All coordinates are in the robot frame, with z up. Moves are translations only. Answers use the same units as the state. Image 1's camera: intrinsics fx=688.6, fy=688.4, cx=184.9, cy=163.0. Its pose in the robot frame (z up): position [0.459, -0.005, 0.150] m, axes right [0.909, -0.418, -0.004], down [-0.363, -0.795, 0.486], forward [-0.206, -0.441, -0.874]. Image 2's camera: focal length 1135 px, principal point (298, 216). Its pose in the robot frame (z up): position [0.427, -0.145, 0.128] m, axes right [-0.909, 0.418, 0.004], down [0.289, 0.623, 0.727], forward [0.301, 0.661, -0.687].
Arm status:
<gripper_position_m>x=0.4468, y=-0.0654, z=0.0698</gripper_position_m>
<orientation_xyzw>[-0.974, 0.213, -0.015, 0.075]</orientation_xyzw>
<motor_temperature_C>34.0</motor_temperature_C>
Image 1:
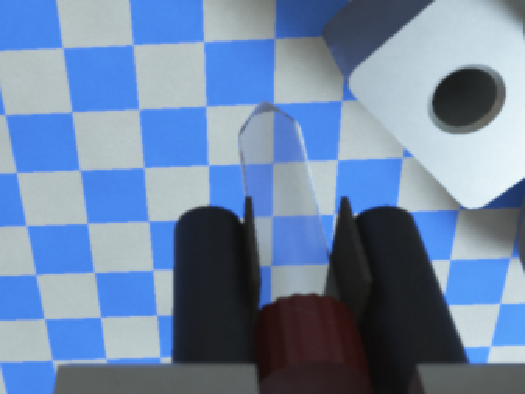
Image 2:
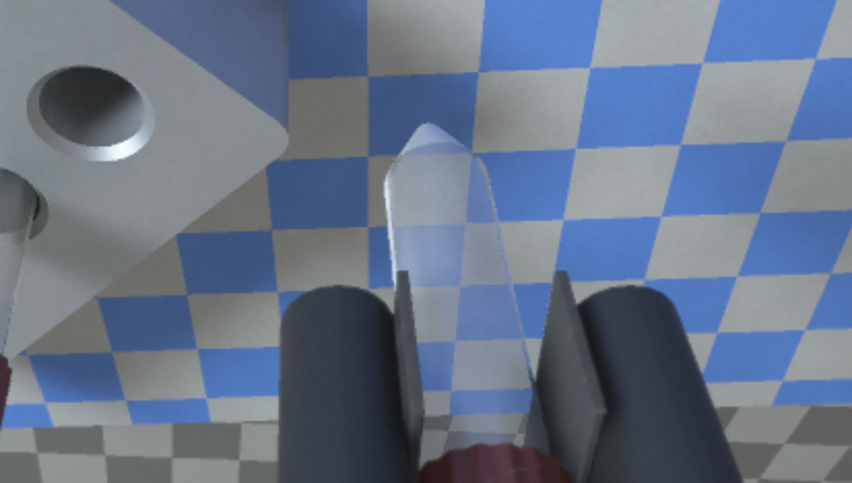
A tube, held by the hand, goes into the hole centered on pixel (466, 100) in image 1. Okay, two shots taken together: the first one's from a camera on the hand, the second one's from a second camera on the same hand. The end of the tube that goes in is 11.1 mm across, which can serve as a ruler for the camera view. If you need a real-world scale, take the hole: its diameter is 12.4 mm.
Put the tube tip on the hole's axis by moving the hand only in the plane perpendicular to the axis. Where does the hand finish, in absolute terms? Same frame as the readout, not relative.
x=0.4820, y=-0.0816, z=0.0698

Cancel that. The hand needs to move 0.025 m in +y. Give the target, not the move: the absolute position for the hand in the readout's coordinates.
x=0.4468, y=-0.0404, z=0.0698
